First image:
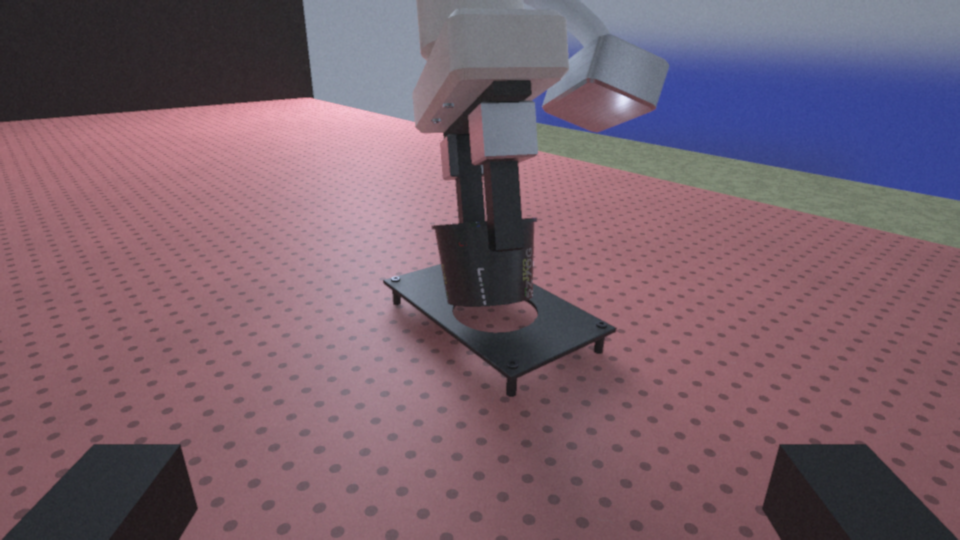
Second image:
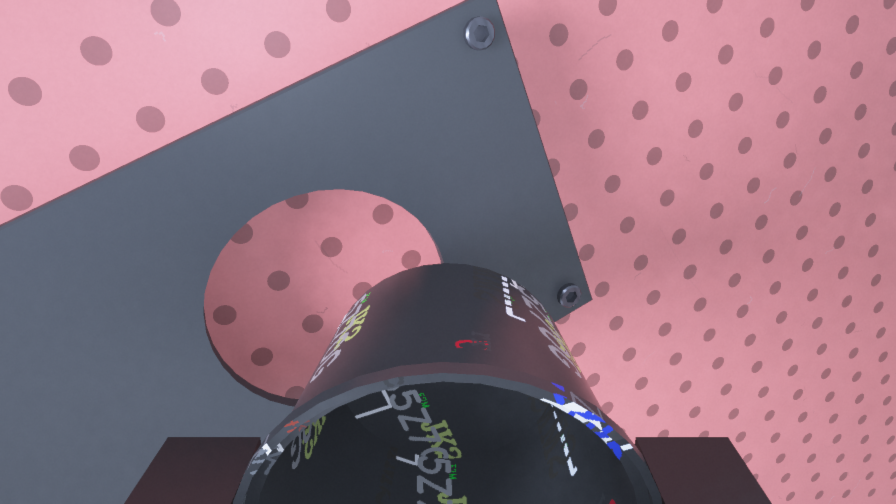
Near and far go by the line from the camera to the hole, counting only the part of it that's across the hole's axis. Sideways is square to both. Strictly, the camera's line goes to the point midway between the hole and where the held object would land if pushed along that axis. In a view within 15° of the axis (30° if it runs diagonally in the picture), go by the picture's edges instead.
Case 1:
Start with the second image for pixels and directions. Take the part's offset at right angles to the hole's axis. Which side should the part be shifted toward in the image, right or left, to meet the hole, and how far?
Left, 13.3 mm

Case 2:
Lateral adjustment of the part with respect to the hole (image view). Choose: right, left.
Left

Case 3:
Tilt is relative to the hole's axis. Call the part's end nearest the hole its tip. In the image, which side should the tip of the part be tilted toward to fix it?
Left

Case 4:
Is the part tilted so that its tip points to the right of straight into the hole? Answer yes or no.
yes

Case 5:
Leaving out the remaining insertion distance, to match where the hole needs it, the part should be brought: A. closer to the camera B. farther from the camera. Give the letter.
A
